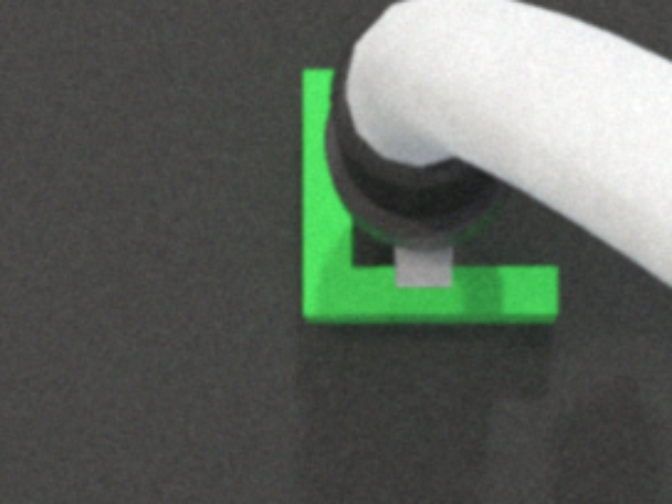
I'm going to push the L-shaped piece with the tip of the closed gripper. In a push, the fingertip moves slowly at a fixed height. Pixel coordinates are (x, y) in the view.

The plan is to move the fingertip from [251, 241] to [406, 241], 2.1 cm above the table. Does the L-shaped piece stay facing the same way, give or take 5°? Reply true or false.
true
